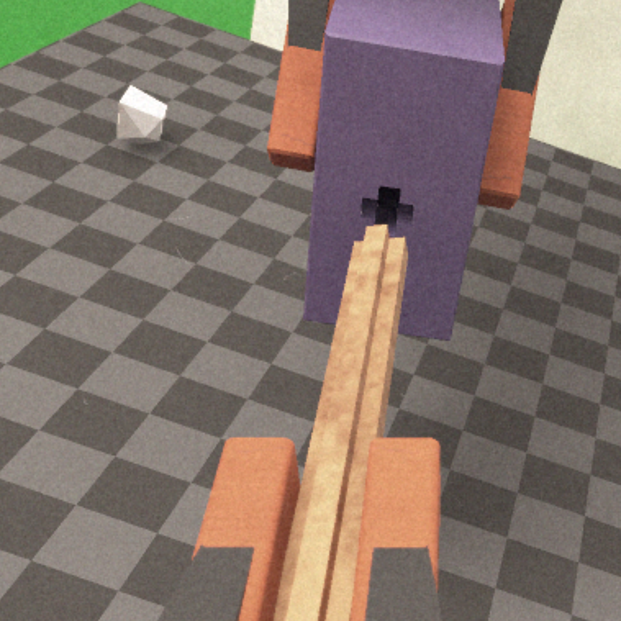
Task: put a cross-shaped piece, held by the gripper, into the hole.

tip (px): (381, 247)
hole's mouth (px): (387, 211)
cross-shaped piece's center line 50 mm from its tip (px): (338, 490)
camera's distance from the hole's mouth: 15.0 cm
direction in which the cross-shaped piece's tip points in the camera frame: [0.05, -0.68, 0.73]
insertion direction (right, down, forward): [0.02, -0.66, 0.75]

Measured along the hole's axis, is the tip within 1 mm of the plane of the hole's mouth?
no
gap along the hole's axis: 7.4 mm
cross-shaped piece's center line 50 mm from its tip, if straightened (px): (351, 482)
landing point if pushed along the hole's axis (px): (384, 222)

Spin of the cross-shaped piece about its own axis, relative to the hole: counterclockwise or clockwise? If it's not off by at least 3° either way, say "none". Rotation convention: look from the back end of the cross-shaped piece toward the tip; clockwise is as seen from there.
counterclockwise

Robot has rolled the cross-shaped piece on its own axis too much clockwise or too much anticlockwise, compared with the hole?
anticlockwise

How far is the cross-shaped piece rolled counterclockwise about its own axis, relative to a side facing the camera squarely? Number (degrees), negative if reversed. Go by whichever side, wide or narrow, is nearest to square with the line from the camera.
19

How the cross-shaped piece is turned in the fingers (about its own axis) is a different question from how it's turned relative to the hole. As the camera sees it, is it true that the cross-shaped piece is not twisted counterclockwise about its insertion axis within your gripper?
No

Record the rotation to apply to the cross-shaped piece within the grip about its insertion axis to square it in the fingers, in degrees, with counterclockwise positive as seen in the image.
-7°

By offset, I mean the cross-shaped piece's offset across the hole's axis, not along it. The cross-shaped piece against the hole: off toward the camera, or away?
away

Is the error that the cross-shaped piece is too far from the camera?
Yes

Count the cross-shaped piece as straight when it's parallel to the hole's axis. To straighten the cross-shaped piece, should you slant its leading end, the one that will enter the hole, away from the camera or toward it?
away

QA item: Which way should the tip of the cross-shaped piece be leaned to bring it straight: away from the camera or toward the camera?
The tip should be leaned 2° away from the camera.

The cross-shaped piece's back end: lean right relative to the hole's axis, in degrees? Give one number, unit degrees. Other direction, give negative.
-1

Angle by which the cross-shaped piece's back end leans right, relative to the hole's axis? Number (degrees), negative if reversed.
-1
